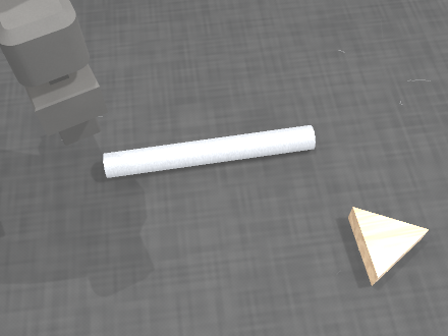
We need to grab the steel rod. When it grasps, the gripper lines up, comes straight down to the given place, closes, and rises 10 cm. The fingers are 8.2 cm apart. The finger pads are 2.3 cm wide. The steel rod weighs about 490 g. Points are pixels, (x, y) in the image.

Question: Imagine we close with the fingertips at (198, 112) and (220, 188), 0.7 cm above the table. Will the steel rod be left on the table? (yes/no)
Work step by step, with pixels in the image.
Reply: Way in: clear.
The fingers overlap it by 1.4 cm from their tips.
Width at the pads: 2.1 cm
Once gripped, the pads press on it head-on.
Weight: about 490 g
Center of mass: (210, 151), 0.0 cm horizontally from the middle of where it's gripped
The pads can hold that.
Answer: no
